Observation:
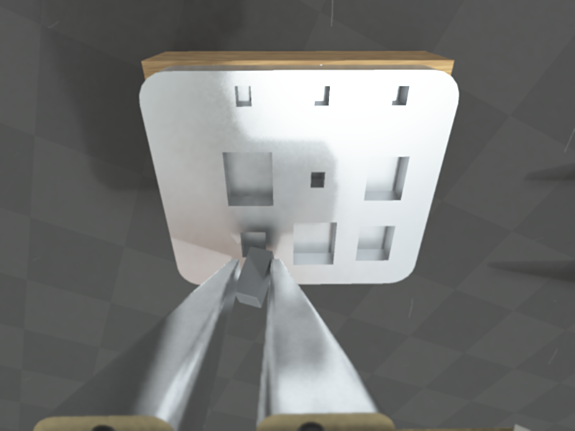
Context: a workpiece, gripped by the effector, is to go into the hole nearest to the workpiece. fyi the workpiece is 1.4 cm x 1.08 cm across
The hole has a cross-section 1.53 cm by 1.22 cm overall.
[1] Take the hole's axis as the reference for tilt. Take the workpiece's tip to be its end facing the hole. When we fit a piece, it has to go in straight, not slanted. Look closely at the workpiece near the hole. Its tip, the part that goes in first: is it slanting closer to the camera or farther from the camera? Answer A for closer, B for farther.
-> A

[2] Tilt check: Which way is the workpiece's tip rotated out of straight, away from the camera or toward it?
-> The tip is rotated 29.1° toward the camera.

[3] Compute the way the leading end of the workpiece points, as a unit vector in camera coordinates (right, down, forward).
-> [0.28, -0.83, 0.49]

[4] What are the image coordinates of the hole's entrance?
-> (253, 245)

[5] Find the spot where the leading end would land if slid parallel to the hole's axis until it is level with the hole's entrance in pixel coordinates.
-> (264, 244)

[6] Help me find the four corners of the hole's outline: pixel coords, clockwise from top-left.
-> (240, 232), (265, 232), (266, 257), (242, 257)

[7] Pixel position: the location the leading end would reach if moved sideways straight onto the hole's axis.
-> (252, 255)

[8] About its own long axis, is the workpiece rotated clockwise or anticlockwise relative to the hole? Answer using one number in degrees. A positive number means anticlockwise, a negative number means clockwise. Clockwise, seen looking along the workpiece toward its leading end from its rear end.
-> -0.2

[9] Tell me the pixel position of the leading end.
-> (263, 254)

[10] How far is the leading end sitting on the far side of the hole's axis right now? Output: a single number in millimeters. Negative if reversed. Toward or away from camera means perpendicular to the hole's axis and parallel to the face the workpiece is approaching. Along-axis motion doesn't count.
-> -0.8

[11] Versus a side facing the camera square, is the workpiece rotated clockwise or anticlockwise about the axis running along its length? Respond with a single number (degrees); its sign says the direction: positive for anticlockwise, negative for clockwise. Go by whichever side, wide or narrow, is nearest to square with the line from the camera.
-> +14.9

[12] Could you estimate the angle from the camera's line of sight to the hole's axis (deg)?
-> 37.5

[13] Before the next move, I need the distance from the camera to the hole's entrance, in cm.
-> 16.6 cm

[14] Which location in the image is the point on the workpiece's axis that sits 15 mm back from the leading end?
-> (253, 284)

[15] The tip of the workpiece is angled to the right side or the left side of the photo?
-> It is angled to the right side.
